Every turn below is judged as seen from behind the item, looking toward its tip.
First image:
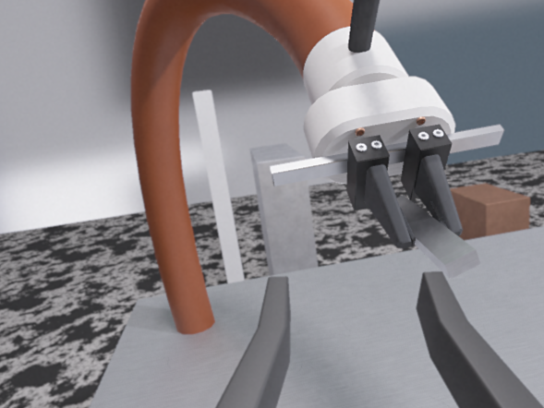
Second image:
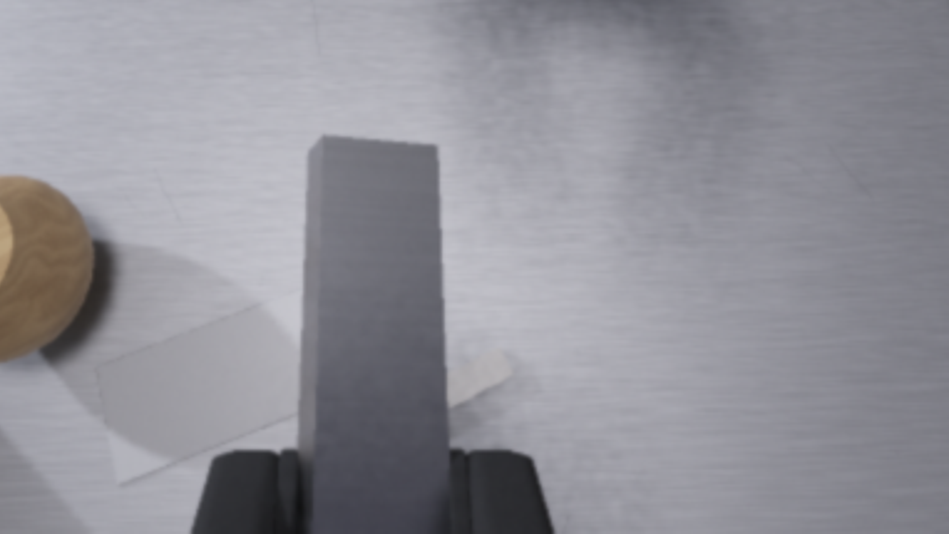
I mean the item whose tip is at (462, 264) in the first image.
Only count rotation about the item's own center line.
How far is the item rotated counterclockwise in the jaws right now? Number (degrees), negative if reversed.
-17
